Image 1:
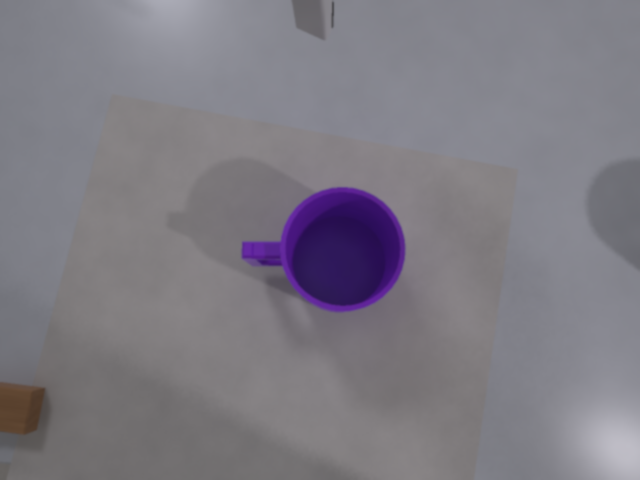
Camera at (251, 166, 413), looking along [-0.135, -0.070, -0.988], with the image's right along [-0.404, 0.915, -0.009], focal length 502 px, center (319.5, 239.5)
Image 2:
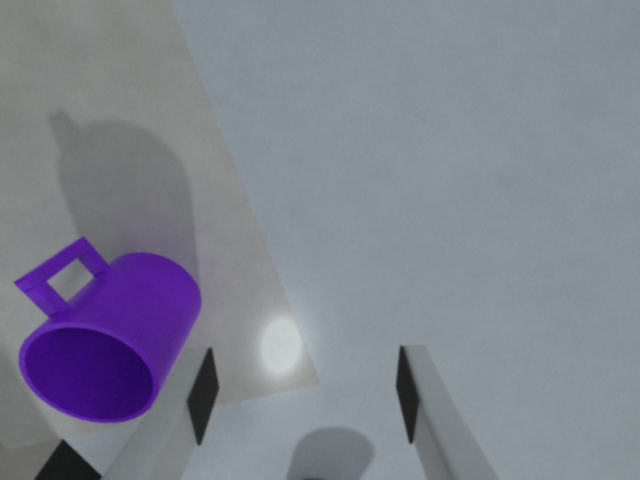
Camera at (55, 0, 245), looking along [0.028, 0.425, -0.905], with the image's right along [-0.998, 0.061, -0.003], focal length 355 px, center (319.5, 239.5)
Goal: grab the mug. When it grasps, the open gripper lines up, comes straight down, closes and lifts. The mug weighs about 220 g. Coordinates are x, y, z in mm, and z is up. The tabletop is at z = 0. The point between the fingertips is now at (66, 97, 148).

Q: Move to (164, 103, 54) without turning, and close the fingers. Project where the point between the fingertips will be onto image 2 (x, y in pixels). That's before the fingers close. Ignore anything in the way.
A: (155, 267)

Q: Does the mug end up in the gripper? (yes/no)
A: no

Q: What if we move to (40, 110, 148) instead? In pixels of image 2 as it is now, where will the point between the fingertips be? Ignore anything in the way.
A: (378, 390)

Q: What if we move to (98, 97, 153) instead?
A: (215, 379)

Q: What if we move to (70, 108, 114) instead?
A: (302, 330)

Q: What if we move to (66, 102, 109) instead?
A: (310, 312)

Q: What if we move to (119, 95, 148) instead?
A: (161, 370)

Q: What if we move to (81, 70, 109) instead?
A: (269, 253)

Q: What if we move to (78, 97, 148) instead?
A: (272, 368)

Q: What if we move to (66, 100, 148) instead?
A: (307, 373)
